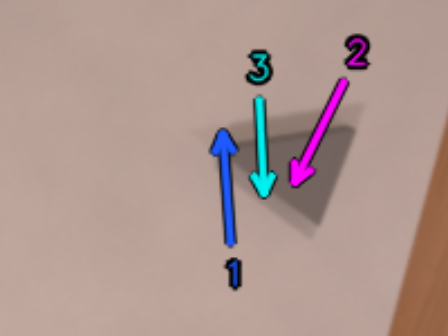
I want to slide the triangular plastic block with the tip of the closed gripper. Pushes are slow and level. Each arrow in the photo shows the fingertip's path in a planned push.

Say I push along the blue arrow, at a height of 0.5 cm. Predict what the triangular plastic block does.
It slides, and turns clockwise by about 20° (seen from above).
